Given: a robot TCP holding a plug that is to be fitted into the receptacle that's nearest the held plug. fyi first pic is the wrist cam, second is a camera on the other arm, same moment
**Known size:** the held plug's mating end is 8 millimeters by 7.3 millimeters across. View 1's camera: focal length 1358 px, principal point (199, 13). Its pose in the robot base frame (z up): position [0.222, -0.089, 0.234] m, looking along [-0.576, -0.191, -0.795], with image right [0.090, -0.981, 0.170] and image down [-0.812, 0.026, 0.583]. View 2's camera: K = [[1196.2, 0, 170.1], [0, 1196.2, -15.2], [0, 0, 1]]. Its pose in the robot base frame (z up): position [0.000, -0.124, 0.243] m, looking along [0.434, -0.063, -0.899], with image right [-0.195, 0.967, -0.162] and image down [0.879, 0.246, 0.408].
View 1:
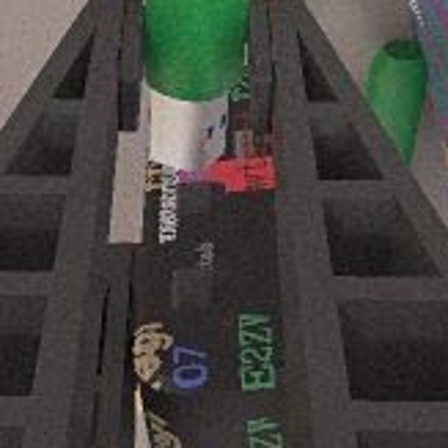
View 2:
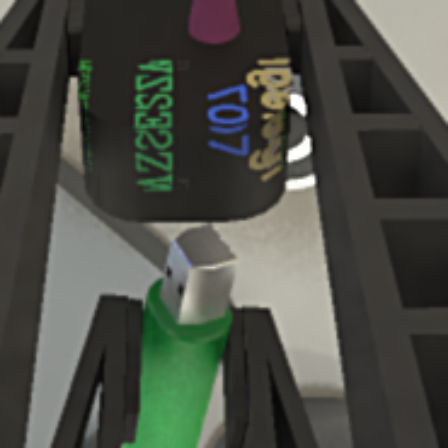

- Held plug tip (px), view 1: (189, 154)
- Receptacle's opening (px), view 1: (199, 287)
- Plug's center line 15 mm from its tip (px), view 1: (194, 54)
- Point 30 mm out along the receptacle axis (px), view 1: (171, 103)
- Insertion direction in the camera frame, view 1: [0.12, 0.88, 0.47]
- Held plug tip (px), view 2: (203, 246)
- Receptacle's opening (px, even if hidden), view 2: (213, 127)
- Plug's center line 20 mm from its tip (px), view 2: (180, 340)
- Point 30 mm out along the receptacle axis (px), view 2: (212, 285)
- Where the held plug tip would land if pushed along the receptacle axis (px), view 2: (203, 127)
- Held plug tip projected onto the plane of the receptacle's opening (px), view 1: (209, 286)
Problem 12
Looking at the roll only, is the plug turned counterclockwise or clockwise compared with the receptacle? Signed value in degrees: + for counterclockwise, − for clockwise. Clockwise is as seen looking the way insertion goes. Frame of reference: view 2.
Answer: -29
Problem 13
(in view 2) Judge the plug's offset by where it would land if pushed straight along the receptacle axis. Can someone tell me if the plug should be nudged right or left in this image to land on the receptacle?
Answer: It should be nudged right.
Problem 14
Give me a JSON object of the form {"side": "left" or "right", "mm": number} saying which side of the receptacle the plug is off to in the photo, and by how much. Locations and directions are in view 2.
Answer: {"side": "left", "mm": 1.3}
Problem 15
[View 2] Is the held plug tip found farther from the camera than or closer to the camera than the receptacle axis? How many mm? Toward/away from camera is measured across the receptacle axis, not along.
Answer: 0.1 mm closer
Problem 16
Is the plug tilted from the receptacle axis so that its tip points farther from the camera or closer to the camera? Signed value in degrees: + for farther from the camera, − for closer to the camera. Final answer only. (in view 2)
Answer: +1
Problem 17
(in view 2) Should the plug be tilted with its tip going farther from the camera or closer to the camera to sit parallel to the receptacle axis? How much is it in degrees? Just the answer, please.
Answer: 1 degree closer
